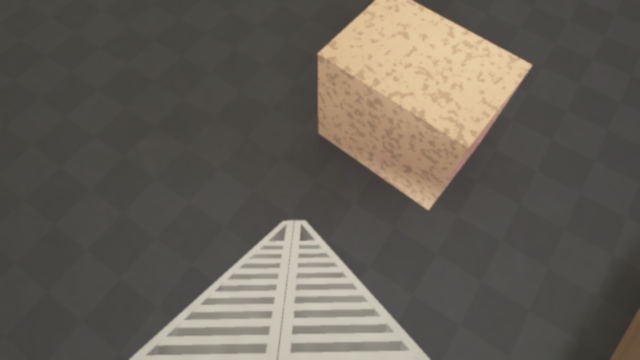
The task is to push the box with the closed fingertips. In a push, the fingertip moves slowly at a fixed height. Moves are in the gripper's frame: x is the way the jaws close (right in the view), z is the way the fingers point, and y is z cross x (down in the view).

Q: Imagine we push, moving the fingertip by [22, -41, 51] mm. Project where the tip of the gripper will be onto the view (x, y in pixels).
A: [346, 83]

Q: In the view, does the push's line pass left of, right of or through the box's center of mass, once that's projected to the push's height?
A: Left of it

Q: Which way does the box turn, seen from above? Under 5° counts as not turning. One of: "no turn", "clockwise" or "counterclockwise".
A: clockwise

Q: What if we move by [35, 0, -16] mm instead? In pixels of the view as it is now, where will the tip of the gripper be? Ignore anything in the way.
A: [401, 255]

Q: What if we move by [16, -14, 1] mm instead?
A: [339, 192]

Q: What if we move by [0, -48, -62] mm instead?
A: [264, 183]

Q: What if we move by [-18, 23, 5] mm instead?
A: [251, 274]
